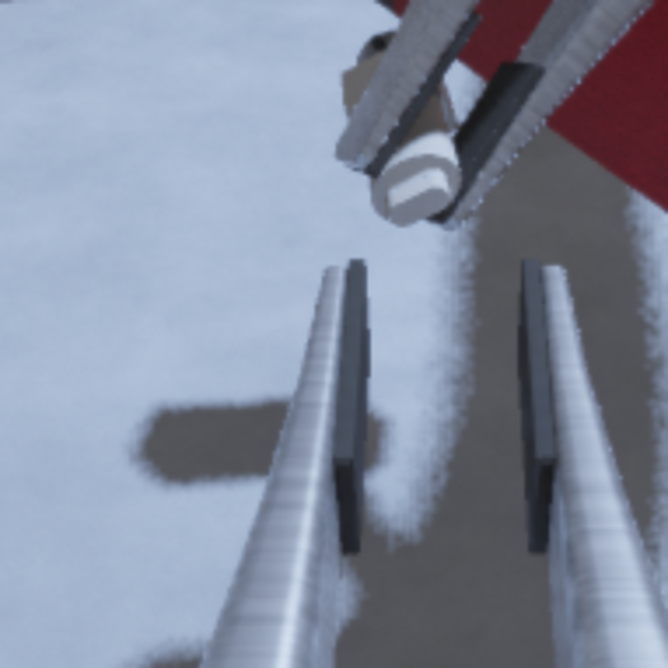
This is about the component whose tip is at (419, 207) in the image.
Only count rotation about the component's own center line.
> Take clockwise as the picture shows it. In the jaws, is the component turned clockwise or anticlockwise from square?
Clockwise
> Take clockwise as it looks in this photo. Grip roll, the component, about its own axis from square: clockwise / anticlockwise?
Clockwise
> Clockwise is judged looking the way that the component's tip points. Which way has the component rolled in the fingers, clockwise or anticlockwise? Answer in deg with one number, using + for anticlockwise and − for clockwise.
25
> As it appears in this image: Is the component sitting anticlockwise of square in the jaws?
No
